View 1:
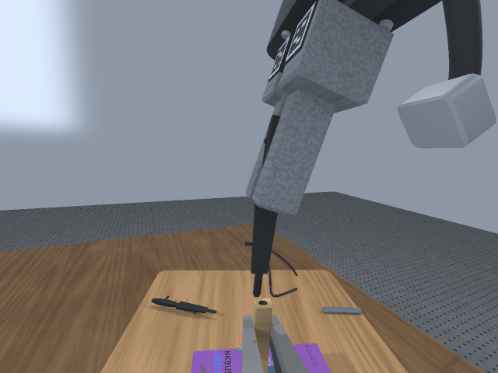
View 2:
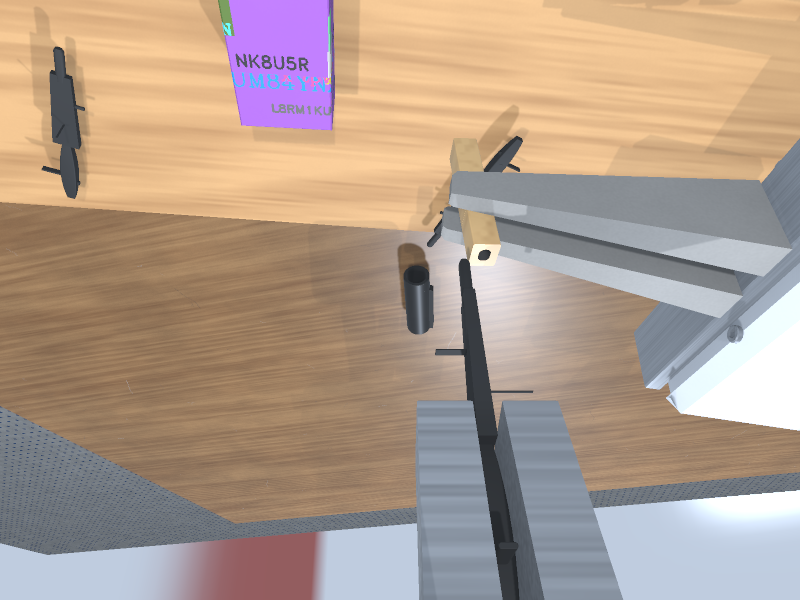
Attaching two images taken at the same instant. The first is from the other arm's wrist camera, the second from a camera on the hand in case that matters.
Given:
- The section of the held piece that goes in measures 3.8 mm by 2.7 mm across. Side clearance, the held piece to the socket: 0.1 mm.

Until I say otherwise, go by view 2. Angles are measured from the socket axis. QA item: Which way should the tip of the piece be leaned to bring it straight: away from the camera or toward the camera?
The tip should be leaned 4° toward the camera.
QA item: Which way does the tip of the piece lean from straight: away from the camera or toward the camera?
The tip leans 4° away from the camera.
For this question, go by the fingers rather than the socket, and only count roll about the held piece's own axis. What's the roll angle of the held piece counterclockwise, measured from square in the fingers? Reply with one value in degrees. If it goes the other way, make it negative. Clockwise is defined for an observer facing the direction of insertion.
0
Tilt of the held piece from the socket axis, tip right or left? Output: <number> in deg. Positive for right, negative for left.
2
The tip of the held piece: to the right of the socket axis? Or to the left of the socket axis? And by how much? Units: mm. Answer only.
left, 5.3 mm
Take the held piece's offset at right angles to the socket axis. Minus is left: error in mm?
-5.3 mm
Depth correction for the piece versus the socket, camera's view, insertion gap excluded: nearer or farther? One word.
nearer
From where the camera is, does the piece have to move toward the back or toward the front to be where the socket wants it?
front
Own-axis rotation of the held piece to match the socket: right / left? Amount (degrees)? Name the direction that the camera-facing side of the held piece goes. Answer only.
right, 5°
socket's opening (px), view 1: (262, 302)
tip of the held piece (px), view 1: (256, 295)
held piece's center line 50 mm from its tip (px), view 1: (267, 194)
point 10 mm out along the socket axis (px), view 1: (264, 283)
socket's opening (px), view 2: (484, 255)
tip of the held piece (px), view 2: (463, 262)
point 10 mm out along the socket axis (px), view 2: (490, 286)
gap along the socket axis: 0.3 mm
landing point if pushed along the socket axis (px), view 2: (463, 261)
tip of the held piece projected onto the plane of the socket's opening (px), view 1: (256, 296)
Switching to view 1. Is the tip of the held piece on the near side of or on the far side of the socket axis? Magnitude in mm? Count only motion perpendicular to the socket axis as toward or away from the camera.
far side, 4.2 mm
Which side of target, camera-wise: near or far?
Far.
